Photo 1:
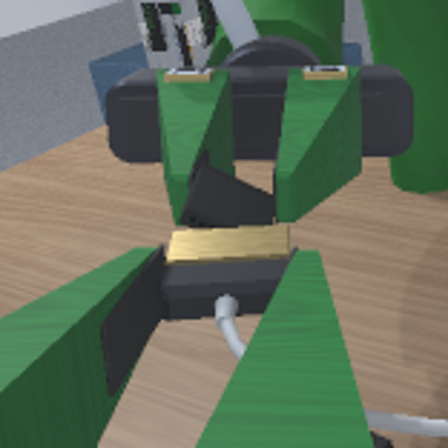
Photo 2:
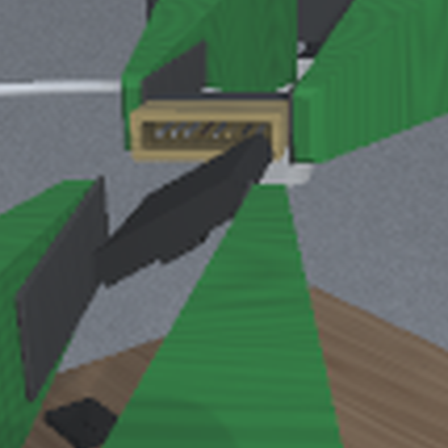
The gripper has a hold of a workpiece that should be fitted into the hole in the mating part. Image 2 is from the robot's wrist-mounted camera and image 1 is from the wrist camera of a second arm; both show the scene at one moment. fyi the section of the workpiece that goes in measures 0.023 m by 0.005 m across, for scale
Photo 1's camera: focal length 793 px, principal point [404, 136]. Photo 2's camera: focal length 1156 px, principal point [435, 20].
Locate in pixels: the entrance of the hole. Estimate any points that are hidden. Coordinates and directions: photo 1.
[232, 244]
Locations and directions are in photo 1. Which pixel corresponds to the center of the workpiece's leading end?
[224, 234]
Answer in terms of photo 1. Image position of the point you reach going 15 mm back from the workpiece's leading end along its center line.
[230, 208]
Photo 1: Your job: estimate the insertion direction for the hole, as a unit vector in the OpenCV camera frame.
[0.14, 0.41, -0.90]
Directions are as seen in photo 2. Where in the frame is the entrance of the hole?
[206, 136]
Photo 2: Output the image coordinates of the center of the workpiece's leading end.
[211, 175]
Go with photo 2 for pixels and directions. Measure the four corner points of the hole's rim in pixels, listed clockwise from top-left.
[140, 121], [272, 122], [272, 152], [140, 151]
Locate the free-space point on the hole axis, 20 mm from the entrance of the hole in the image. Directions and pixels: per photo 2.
[183, 161]
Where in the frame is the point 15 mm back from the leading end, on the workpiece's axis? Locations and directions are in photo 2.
[190, 203]
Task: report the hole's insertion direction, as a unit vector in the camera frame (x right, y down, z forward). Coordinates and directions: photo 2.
[-0.02, -0.10, 0.99]
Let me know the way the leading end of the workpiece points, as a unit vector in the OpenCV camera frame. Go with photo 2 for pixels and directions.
[0.02, -0.16, 0.99]
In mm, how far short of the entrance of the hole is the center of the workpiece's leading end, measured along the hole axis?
11.6 mm
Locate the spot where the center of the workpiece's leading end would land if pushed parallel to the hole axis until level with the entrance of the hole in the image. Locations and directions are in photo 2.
[222, 159]
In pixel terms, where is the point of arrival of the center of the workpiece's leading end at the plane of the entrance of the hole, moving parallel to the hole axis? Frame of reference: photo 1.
[221, 260]
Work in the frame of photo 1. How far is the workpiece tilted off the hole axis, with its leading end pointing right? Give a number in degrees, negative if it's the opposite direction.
-3
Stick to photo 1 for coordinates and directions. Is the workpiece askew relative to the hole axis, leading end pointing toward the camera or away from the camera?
toward
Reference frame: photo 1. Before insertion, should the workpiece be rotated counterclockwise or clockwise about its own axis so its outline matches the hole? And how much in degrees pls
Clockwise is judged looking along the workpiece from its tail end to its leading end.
31 degrees clockwise
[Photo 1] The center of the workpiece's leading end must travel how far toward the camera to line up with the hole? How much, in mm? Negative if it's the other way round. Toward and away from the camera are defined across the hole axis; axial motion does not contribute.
4.6
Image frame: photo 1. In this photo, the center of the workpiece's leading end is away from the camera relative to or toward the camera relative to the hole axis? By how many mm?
4.6 mm away
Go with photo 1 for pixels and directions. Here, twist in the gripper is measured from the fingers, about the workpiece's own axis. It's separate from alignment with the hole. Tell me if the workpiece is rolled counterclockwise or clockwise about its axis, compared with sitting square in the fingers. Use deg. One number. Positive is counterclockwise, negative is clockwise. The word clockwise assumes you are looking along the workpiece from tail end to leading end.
31
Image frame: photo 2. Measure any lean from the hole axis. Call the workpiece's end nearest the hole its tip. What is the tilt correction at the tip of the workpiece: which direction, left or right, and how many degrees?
Left, 2°
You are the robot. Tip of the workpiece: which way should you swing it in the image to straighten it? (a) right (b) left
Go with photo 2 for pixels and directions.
b
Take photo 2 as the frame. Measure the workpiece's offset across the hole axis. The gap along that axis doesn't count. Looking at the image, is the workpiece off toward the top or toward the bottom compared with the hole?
It's off toward the bottom of the image.
